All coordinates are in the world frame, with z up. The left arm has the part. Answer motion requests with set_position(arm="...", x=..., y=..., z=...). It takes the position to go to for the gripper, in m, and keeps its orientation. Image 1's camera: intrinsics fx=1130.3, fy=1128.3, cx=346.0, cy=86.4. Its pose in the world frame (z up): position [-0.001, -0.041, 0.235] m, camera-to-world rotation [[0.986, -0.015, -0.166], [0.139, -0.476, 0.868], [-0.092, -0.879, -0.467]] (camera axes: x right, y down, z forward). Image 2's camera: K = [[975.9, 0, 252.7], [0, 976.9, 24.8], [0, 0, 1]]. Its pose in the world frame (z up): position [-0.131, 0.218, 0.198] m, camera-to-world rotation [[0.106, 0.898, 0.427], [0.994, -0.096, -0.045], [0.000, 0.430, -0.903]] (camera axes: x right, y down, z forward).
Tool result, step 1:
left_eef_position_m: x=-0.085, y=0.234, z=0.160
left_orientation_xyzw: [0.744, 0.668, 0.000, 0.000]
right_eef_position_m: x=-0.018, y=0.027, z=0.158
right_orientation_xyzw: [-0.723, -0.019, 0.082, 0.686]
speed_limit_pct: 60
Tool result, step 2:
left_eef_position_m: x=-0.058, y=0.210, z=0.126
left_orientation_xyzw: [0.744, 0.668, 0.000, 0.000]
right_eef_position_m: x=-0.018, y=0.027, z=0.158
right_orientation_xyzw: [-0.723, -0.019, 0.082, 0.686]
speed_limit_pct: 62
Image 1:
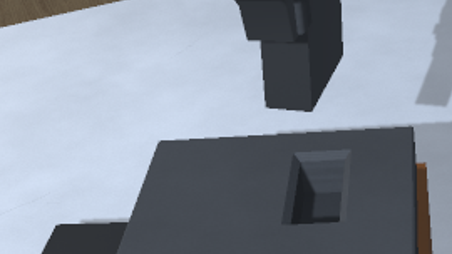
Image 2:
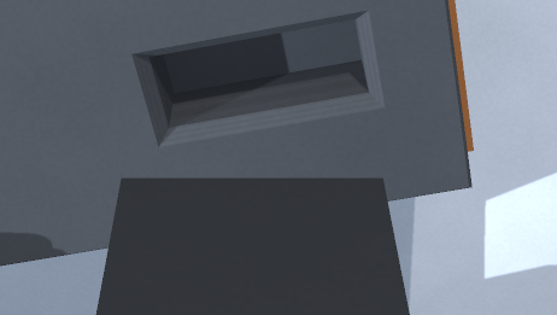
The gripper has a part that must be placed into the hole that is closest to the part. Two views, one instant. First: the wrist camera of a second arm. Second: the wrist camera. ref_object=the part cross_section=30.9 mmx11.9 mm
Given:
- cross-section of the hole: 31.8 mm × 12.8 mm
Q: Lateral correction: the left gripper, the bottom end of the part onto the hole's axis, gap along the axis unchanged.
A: set_position(arm="left", x=-0.059, y=0.211, z=0.126)
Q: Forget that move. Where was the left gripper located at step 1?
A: x=-0.085, y=0.234, z=0.160
